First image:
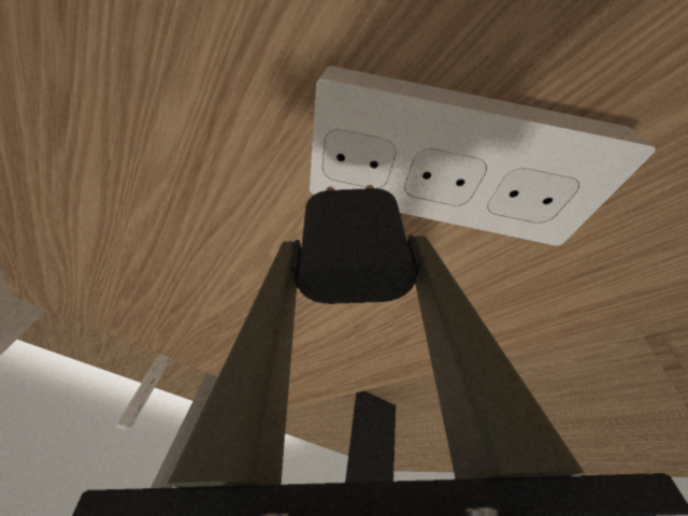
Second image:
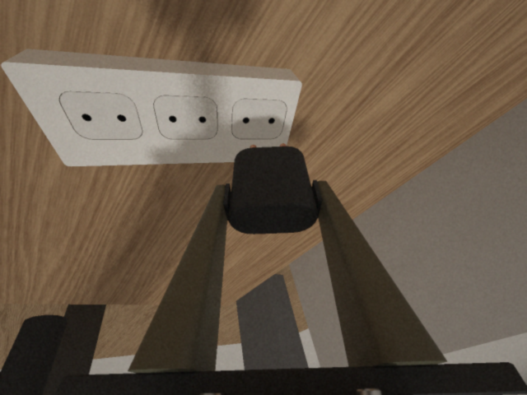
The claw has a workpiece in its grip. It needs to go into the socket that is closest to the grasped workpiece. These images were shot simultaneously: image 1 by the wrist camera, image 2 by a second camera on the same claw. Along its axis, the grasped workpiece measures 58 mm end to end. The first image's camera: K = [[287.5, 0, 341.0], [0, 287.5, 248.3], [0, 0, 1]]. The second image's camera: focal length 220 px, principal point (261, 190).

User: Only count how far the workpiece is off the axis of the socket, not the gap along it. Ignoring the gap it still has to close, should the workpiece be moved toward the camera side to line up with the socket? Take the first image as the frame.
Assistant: No

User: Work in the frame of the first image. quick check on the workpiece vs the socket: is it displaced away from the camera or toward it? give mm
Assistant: toward the camera, 1.4 mm

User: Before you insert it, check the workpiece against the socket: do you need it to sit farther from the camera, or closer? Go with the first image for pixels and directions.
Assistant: Farther

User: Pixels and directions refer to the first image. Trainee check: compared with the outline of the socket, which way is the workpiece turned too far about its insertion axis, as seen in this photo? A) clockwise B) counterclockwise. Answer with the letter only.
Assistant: B

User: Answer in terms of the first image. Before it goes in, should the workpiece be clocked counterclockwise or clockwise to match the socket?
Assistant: clockwise

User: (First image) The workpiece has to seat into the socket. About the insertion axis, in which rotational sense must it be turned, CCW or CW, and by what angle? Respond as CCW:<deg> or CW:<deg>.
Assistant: CW:10

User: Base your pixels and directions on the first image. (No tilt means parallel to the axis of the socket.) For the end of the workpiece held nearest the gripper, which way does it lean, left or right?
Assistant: right
